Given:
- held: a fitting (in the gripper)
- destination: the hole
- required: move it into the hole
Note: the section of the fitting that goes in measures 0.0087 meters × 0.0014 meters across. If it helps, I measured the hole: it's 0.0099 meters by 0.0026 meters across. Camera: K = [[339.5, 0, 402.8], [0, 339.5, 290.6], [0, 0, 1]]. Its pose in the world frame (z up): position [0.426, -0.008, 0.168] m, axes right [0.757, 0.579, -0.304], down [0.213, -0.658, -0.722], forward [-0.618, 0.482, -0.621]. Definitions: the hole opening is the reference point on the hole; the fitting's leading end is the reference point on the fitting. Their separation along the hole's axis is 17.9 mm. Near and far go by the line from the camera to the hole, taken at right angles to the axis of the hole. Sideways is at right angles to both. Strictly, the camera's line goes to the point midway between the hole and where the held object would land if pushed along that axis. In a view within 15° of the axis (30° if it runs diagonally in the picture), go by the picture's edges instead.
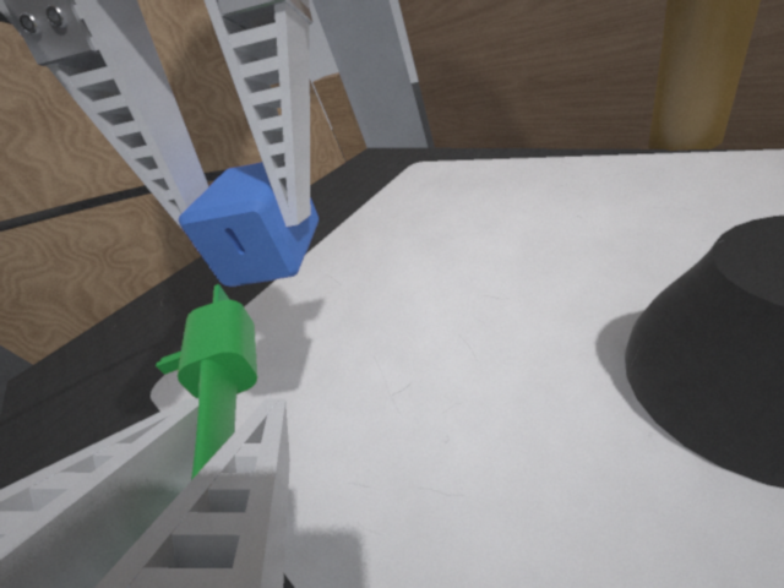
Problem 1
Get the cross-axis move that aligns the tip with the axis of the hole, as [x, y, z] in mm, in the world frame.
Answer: [1.0, 0.7, 7.2]
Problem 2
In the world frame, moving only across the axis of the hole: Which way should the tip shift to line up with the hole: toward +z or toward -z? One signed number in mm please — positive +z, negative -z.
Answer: 7
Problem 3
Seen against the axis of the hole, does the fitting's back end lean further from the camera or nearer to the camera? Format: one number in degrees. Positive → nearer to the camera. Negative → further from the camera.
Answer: 17
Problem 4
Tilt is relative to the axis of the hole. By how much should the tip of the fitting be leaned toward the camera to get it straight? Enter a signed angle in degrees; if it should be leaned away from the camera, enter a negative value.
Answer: 17°
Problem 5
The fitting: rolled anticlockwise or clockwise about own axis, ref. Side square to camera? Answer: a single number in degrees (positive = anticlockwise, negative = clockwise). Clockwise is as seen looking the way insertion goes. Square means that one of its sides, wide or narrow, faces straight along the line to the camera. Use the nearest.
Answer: 28
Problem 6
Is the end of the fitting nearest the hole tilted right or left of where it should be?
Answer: left
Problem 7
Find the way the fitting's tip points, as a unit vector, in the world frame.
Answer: [-0.85, 0.52, 0.07]
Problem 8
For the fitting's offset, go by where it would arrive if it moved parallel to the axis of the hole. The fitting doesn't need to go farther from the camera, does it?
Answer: No, it doesn't.
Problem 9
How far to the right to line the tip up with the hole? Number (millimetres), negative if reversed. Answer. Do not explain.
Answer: -5
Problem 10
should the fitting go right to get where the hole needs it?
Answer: no
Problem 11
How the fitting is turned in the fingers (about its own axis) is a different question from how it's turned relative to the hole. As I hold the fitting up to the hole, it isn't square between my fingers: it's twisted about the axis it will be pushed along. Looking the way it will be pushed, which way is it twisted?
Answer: Counterclockwise
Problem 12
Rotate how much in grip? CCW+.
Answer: -9°
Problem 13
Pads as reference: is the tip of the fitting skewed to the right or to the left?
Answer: left
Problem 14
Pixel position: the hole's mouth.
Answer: [235, 241]
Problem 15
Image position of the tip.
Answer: [223, 295]
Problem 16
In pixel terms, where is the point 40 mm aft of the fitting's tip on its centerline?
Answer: [218, 409]
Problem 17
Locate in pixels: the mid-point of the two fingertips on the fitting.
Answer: [239, 430]
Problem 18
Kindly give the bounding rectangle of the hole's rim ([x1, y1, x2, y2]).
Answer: [224, 227, 245, 254]
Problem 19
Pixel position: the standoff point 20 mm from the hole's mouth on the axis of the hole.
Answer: [207, 281]
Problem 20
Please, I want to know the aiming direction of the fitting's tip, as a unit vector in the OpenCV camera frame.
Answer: [-0.36, -0.57, 0.74]
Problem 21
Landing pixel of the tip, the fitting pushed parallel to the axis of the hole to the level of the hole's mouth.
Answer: [245, 259]
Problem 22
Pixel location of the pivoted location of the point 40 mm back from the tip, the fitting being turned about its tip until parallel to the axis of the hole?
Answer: [144, 427]
